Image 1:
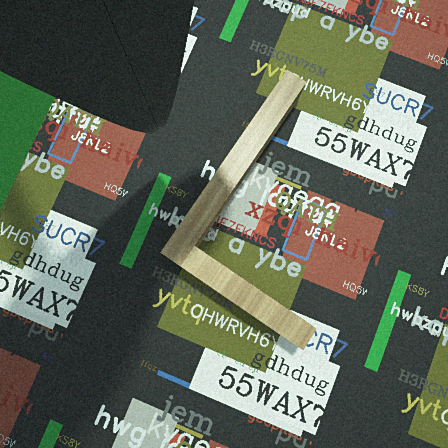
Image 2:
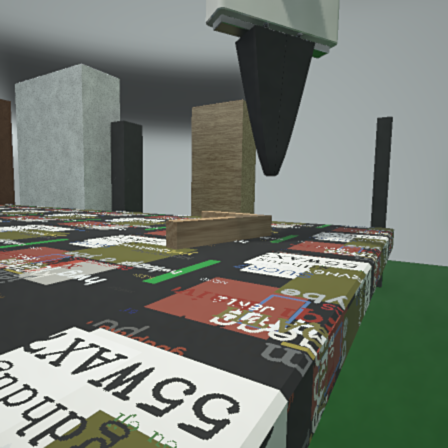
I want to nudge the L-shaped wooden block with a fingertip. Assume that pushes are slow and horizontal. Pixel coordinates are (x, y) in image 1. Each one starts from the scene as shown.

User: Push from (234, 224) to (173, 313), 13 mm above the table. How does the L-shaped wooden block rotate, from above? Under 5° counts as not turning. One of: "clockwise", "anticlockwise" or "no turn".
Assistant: no turn

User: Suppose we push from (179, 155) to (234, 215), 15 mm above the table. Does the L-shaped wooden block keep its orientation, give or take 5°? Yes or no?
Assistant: Yes

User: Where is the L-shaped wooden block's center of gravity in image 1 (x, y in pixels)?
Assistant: (239, 216)

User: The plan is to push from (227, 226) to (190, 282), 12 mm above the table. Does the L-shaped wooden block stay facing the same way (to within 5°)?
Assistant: Yes.
